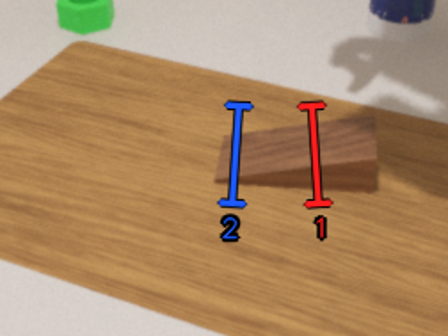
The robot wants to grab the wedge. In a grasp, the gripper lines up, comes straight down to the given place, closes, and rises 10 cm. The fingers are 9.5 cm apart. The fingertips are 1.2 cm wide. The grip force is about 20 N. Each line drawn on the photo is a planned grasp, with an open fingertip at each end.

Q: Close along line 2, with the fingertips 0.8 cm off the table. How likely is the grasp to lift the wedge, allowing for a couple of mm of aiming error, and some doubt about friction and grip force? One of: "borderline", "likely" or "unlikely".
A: unlikely
